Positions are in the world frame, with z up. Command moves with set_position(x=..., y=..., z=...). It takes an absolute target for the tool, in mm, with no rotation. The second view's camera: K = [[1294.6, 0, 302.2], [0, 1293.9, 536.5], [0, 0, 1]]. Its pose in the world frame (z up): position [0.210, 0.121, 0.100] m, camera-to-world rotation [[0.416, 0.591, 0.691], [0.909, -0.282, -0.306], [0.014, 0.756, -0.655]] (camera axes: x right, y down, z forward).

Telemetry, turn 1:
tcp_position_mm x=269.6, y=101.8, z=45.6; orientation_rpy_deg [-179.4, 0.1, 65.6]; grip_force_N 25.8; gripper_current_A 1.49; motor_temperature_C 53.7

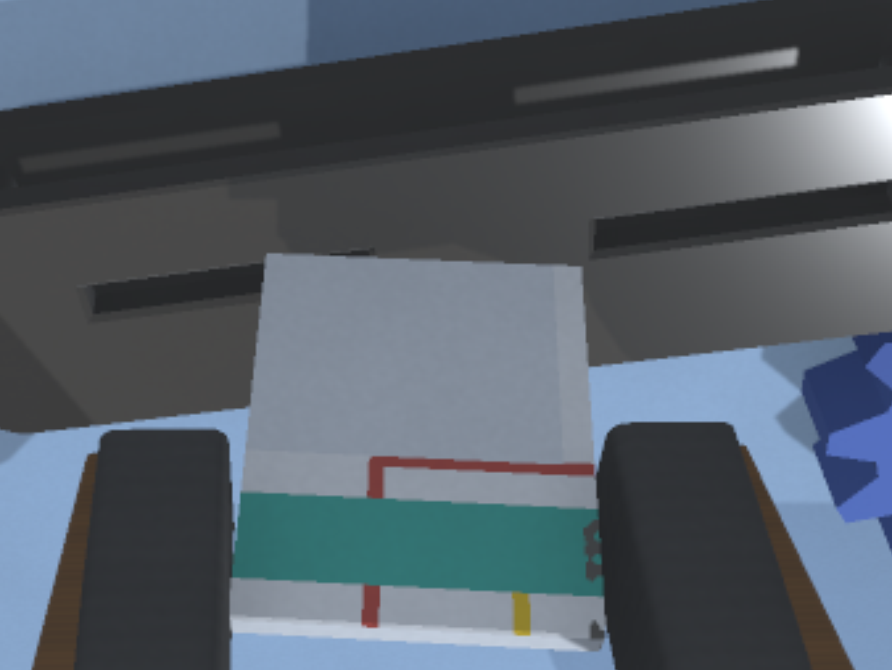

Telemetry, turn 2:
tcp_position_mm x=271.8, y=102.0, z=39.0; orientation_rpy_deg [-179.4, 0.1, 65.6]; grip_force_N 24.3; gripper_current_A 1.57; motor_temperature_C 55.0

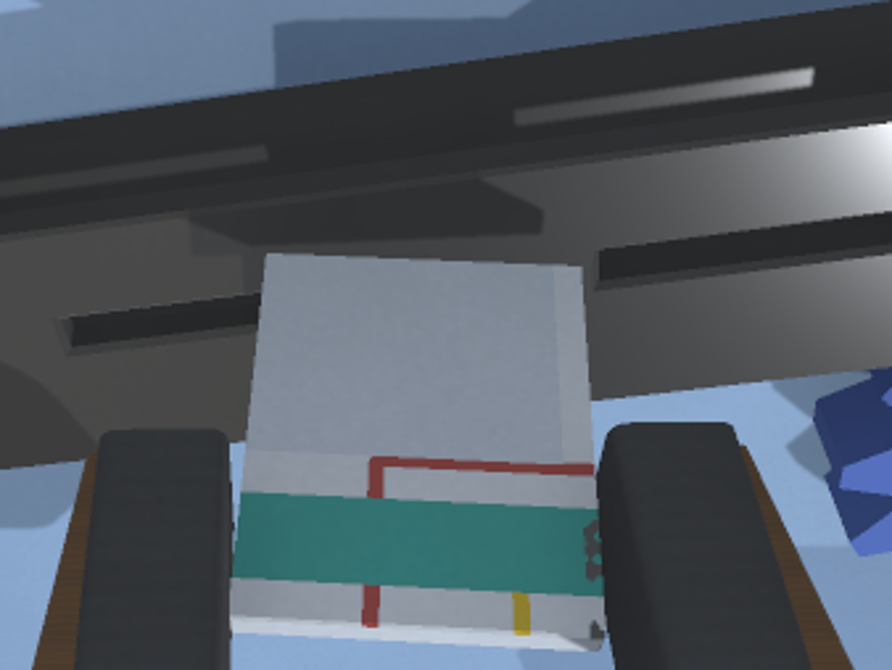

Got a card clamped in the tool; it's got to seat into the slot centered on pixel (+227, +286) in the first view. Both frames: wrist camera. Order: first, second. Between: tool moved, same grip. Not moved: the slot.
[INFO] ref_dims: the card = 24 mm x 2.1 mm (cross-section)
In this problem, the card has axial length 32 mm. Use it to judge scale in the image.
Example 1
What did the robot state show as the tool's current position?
x=271.8, y=102.0, z=39.0
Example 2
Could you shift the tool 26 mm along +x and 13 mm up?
set_position(x=297.8, y=102.0, z=52.0)
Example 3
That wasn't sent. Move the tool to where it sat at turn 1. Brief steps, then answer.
Now at x=271.8, y=102.0, z=39.0
Move by x=-2.2, y=-0.2, z=6.6
x: 271.8 - 2.2 = 269.6
y: 102.0 - 0.2 = 101.8
z: 39.0 + 6.6 = 45.6
Final answer: set_position(x=269.6, y=101.8, z=45.6)
